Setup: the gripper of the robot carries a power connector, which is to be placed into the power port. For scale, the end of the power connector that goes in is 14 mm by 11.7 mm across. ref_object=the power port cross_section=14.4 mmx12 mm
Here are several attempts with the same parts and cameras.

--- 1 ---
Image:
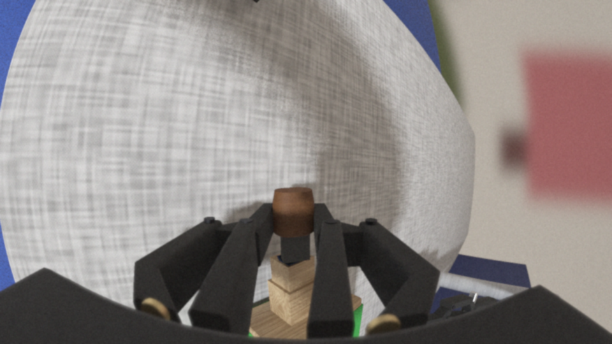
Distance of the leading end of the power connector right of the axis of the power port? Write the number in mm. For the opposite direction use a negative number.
1.2
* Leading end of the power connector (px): (294, 257)
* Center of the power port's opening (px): (292, 257)
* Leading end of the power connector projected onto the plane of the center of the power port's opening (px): (294, 262)
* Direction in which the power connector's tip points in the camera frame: [0.00, 0.99, 0.11]

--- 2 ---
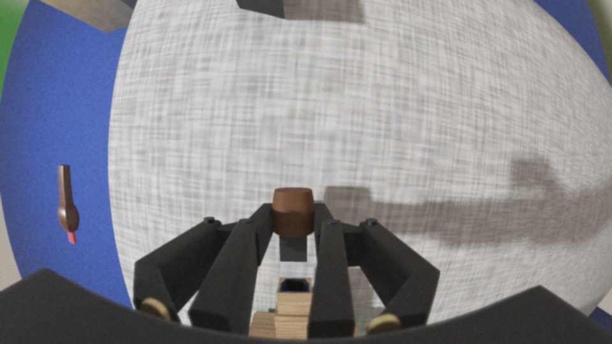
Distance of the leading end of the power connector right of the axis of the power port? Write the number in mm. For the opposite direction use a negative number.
0.0
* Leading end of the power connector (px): (294, 257)
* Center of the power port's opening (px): (294, 285)
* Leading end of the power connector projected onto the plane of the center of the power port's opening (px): (294, 285)
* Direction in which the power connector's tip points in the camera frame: [0.00, 0.99, 0.11]

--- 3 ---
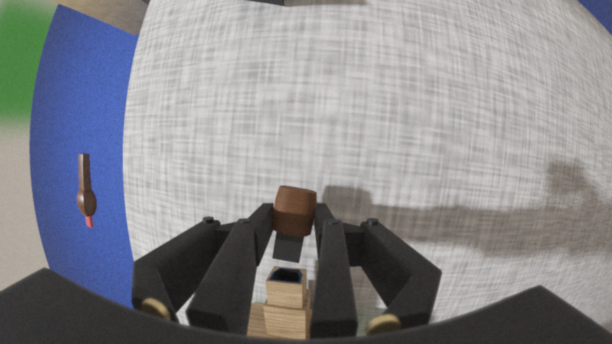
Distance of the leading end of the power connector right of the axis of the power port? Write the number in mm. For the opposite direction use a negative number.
0.1
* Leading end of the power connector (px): (286, 256)
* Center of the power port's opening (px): (286, 274)
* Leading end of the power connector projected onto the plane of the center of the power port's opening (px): (287, 272)
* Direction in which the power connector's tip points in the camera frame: [-0.18, 0.98, 0.05]

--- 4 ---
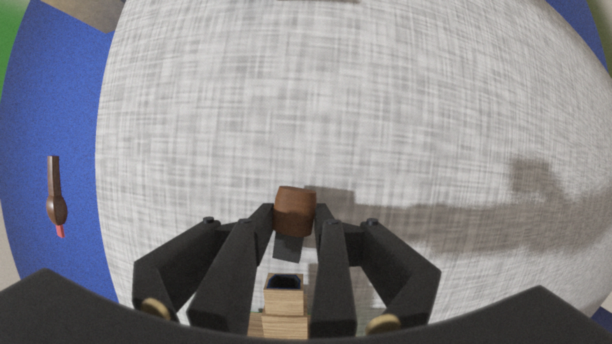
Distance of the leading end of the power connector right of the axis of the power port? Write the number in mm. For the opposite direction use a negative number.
2.1
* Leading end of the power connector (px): (287, 256)
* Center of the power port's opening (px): (284, 281)
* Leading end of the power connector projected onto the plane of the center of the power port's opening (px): (287, 271)
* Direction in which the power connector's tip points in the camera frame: [-0.15, 0.99, 0.06]

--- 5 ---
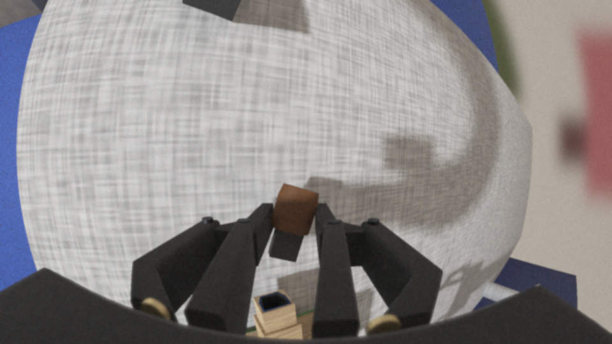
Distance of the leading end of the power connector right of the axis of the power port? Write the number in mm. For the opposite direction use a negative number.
7.2
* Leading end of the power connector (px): (280, 255)
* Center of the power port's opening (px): (273, 300)
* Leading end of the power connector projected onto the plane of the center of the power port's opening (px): (285, 297)
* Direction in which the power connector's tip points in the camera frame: [-0.29, 0.96, -0.05]

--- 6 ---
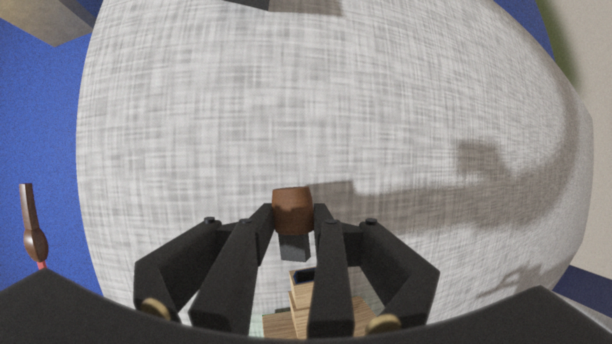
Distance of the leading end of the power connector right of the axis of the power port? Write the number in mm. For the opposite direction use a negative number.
-4.4
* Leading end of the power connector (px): (298, 257)
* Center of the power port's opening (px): (308, 275)
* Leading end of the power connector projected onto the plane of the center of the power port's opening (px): (300, 276)
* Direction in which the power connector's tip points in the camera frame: [0.10, 1.00, 0.01]

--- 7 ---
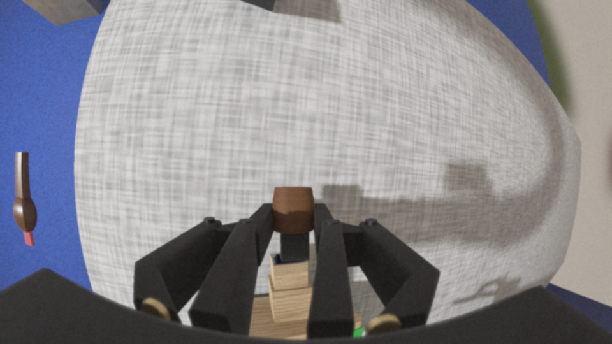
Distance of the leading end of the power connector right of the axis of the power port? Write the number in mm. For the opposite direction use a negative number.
3.3
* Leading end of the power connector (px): (293, 257)
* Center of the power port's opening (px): (287, 258)
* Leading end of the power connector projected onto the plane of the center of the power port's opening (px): (294, 266)
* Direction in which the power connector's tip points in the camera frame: [0.00, 1.00, -0.04]

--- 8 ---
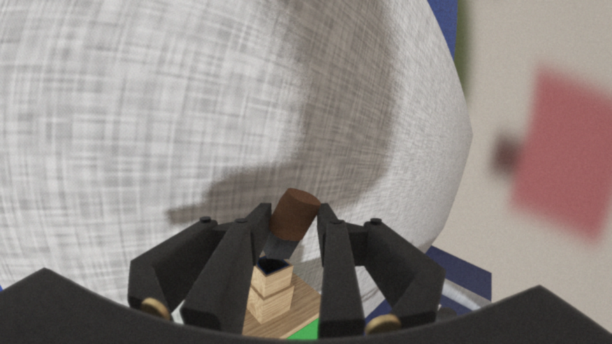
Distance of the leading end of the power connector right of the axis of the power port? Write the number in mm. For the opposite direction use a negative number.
1.1
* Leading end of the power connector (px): (274, 251)
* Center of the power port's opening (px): (270, 263)
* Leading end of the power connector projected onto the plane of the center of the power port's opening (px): (273, 261)
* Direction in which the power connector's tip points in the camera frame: [-0.45, 0.86, 0.23]
